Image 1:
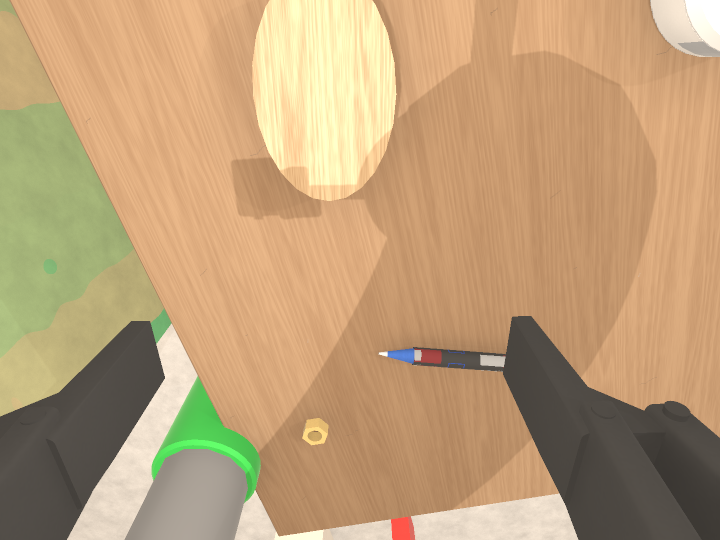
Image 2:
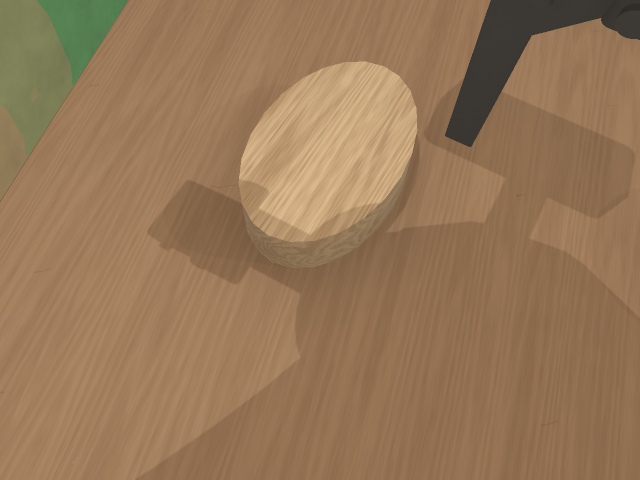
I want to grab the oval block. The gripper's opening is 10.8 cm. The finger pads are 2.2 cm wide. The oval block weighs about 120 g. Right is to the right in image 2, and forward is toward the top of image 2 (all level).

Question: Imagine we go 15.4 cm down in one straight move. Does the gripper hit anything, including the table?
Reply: No
